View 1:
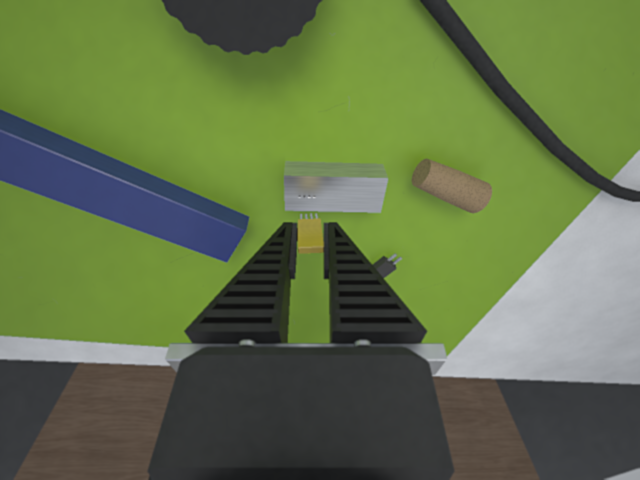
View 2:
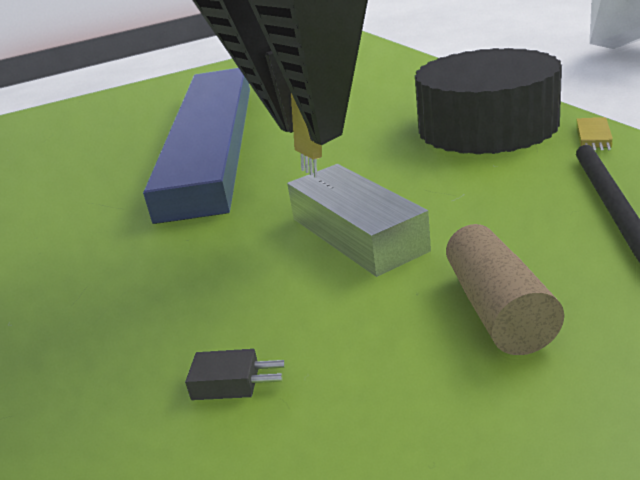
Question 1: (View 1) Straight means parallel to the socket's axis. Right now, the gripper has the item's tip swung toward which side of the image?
Left
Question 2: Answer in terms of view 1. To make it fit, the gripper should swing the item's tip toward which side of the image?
Right
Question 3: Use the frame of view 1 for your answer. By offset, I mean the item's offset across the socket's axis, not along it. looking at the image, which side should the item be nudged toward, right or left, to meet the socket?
left
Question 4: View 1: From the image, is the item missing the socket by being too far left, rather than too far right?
No
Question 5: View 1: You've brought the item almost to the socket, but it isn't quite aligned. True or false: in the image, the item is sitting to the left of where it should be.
False
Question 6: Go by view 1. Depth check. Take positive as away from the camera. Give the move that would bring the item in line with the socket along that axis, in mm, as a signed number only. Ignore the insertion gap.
-6.3
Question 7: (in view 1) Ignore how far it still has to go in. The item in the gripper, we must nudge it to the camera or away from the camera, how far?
To the camera, 6.3 mm.
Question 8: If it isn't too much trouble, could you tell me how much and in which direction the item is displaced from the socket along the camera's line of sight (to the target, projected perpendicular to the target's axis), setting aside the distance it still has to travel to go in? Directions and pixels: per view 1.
6.3 mm away from the camera
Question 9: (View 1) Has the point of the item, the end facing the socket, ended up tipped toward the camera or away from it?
Away from it
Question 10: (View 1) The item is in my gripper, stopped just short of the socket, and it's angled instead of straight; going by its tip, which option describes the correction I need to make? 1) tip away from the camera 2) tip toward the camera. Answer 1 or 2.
2
